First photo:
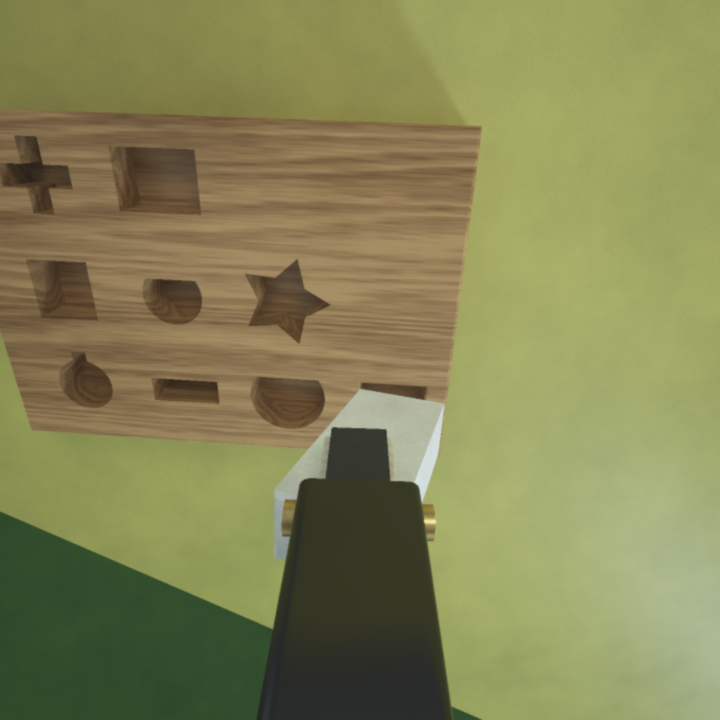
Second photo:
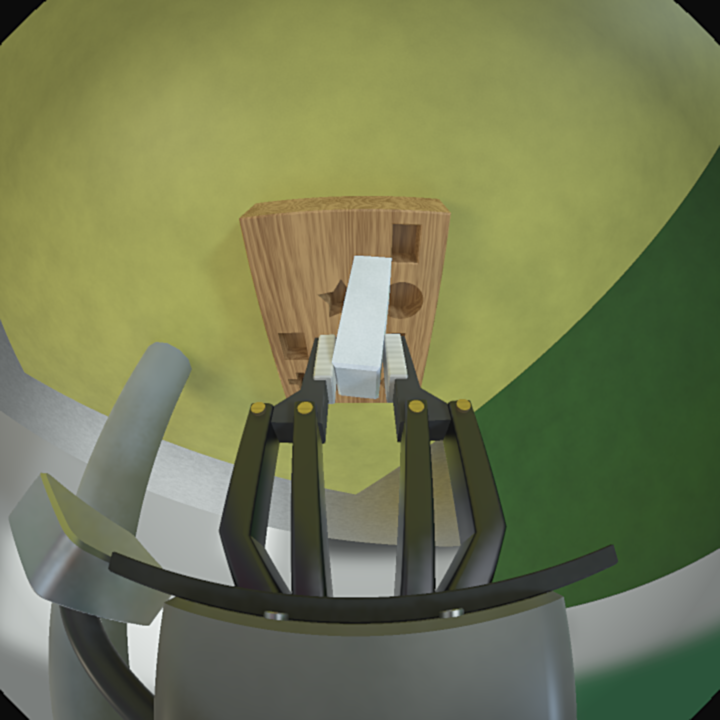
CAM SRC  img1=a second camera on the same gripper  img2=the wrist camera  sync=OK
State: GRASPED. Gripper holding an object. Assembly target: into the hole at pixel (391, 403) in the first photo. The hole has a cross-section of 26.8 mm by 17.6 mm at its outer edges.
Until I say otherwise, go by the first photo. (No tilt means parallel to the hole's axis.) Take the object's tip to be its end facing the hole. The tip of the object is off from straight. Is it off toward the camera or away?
away
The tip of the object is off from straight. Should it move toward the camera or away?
toward
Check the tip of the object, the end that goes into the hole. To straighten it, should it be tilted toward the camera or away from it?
Toward the camera
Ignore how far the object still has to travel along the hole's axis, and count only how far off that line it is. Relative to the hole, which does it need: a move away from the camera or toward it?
away
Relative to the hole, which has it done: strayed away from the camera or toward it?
toward
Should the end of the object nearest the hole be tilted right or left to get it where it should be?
left
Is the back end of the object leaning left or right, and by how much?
Left, 14°
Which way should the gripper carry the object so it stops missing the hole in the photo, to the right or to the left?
It should carry it to the left.
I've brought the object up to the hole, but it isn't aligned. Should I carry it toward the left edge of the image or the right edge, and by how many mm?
The left edge, 3.0 mm
